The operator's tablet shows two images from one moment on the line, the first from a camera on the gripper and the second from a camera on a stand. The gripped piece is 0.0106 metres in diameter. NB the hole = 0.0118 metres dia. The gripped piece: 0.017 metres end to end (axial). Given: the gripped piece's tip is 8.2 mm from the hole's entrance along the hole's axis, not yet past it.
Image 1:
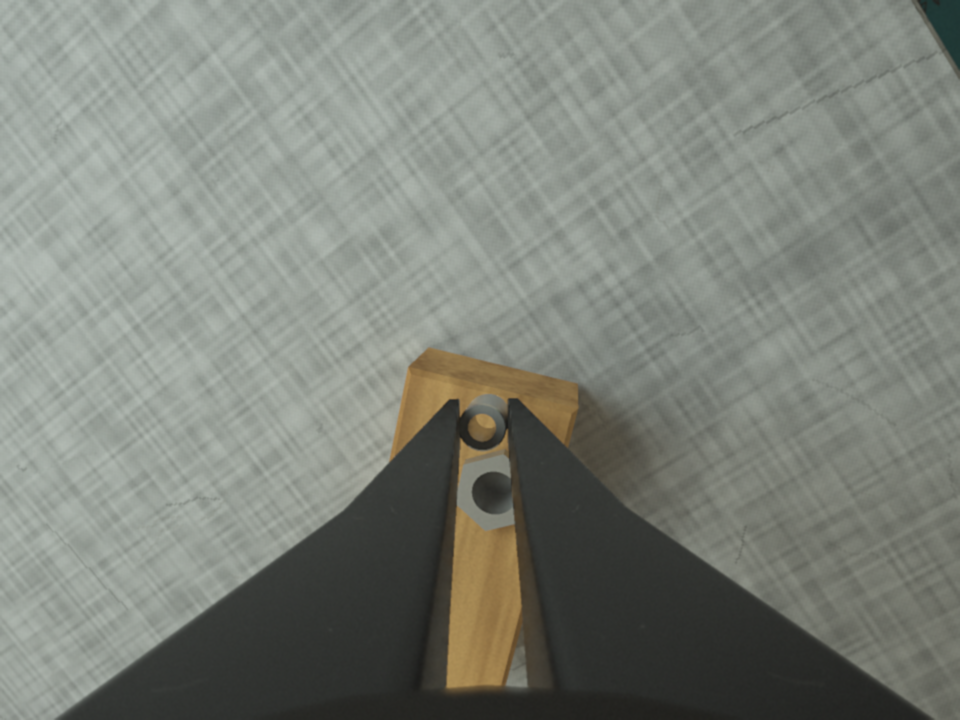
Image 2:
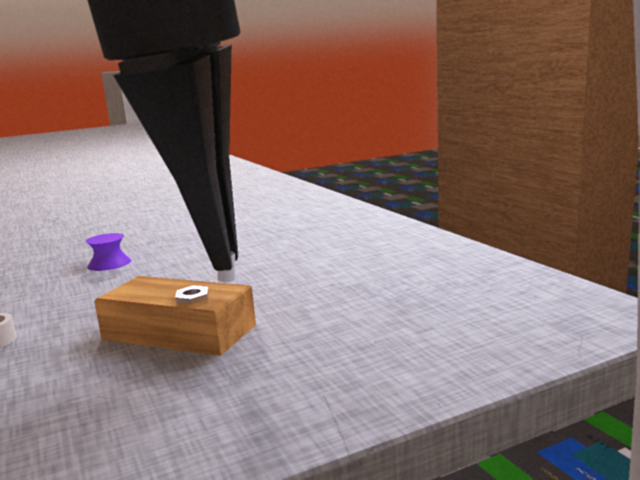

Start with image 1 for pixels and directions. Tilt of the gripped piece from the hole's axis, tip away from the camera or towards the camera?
Away
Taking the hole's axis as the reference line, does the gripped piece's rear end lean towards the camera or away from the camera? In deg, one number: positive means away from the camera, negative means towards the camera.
-7.3
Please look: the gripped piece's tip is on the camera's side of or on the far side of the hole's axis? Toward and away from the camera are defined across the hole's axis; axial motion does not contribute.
Camera's side
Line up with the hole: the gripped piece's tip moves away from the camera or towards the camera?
Away
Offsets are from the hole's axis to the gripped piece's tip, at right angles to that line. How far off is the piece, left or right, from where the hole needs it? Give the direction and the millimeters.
7.6 mm left
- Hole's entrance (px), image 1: [494, 493]
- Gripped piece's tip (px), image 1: [488, 415]
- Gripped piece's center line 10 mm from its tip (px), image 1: [484, 422]
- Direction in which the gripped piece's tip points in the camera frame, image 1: [0.10, -0.09, 0.99]
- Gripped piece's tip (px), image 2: [226, 279]
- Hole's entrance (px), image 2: [191, 291]
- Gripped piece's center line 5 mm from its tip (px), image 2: [226, 271]
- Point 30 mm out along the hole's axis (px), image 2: [185, 245]
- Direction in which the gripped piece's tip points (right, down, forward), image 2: [-0.05, 0.94, 0.35]
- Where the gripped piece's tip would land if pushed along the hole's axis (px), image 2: [227, 291]
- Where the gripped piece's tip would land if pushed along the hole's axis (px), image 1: [492, 406]
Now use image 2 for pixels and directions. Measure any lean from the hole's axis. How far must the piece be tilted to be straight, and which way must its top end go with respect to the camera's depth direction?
4.4 degrees, top end away from the camera
